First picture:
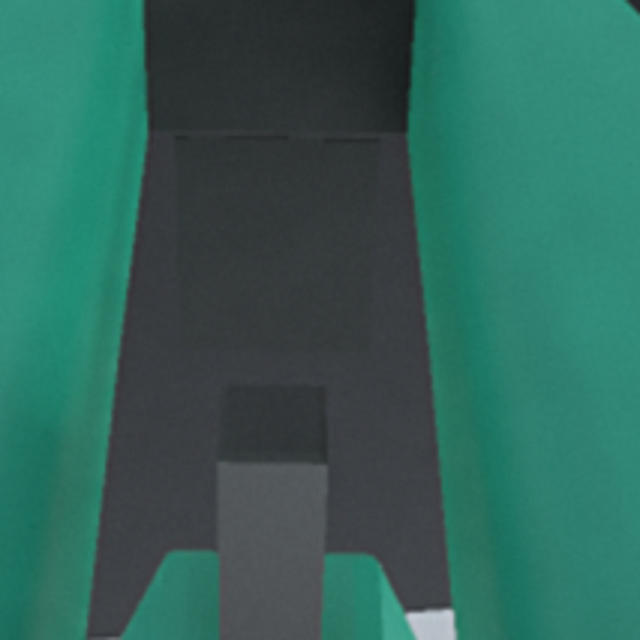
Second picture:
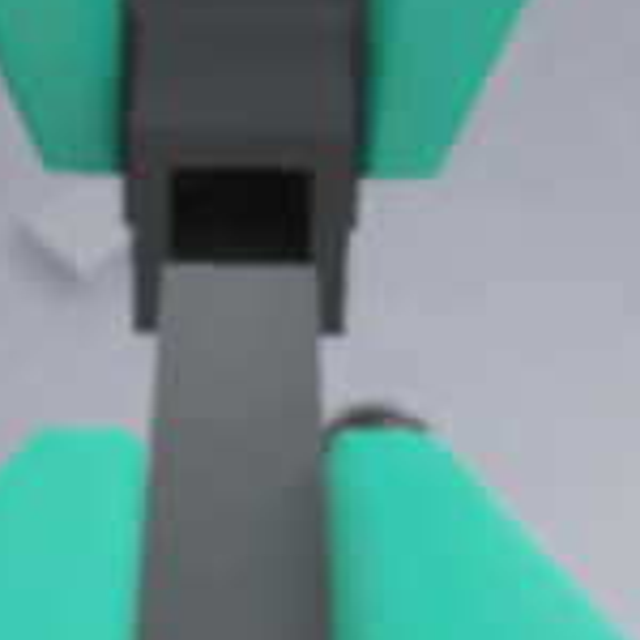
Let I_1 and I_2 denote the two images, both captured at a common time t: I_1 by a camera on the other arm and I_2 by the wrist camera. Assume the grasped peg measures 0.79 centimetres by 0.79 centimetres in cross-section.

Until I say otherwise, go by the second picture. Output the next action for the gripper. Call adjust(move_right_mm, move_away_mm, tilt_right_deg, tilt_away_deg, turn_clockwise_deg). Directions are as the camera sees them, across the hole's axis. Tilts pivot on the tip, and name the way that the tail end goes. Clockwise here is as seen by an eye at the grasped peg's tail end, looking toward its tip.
adjust(0.0, 0.0, 0, 0, 0)
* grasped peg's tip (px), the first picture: [273, 417]
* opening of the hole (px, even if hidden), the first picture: [275, 289]
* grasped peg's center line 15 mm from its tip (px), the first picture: [271, 558]
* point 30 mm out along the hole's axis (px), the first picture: [271, 584]
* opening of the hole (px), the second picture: [240, 235]
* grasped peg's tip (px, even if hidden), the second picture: [238, 330]
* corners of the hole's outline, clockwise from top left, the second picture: [167, 165], [315, 167], [310, 303], [168, 301]
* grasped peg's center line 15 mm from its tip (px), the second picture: [236, 473]
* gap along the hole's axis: 12.1 mm
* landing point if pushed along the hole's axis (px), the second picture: [240, 235]
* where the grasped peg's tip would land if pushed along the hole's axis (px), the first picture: [275, 289]
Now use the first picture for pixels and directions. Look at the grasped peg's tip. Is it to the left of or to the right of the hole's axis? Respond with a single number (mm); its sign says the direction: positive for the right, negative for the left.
0.0
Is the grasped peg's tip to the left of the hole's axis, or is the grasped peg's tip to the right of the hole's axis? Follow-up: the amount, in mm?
0.0 mm
